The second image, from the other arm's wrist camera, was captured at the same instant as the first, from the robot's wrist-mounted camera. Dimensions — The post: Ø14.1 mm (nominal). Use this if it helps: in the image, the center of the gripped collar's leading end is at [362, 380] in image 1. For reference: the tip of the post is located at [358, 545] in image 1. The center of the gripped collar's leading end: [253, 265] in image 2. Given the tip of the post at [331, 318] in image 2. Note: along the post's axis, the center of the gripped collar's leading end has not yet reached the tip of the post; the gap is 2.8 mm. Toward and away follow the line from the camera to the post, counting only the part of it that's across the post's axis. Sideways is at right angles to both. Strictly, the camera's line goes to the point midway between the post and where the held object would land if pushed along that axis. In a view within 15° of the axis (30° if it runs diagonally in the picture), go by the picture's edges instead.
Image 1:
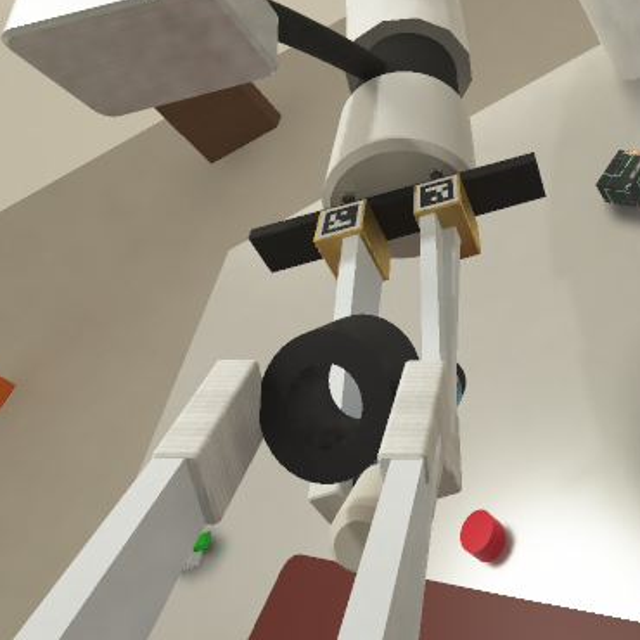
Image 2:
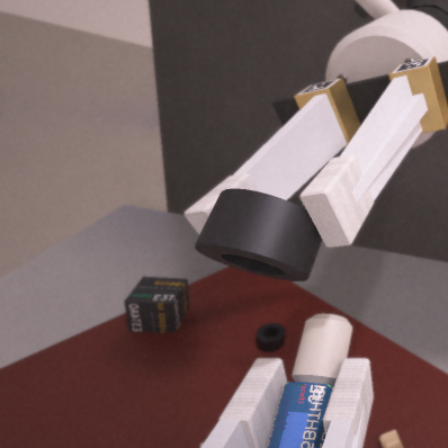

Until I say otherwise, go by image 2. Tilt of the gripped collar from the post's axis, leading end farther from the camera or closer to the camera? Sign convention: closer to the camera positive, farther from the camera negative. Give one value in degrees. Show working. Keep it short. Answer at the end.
Leading end at [253, 265]
10 mm back along its center line: [269, 227]
If it were straight, that would be at [266, 229]
The difference has a component of 2.8 px closer to the camera
At about 1.7 px/mm, that's 2.8 / 1.7 = 1.6 mm
Its tail end leans asin(1.6 / 10) = 9° that way, so its leading end points farther from the camera
Answer: -9
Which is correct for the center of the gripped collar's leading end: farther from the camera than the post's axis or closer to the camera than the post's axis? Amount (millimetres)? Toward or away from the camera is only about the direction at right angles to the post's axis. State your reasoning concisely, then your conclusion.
Image 2: leading end at [253, 265], post at [331, 318]
Image 1: leading end at [362, 380], post at [358, 545]
Let g be the gap along the axis, d the offset away from image 2's camera, and s the offset to the right in image 2
s ≈ -23.0 mm
In image 2 it looks 9.7 mm out along the axis: 0.97 g - 0.25 d - 0.02 s = 9.7
In image 1 it looks -14.2 mm across the axis (right is positive): 0.91 d - 0.41 s = -14.2
Solving: g = 2.8 mm, d = -26.0 mm
Answer: closer, 26.0 mm
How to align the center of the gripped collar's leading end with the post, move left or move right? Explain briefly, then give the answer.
Leading end at [253, 265], post at [331, 318]
Gap along the axis ≈ 2.8 mm
Pushed straight on, it lands at [250, 275]
Its miss has a component of 88.3 px left
Scale that way ≈ 3.84 px/mm
Offset = 88.3 / 3.84 = 23.0 mm
Answer: right
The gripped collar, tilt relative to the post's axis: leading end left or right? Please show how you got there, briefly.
Leading end at [253, 265]
10 mm back along its center line: [269, 227]
If it were straight, that would be at [266, 229]
The difference has a component of 2.8 px right
At about 4.29 px/mm, that's 2.8 / 4.29 = 0.7 mm
Its tail end leans asin(0.7 / 10) = 4° that way, so its leading end points left
Answer: left
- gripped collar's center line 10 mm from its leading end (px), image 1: [335, 398]
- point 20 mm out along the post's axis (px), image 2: [344, 260]
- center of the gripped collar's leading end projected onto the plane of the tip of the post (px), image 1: [367, 375]
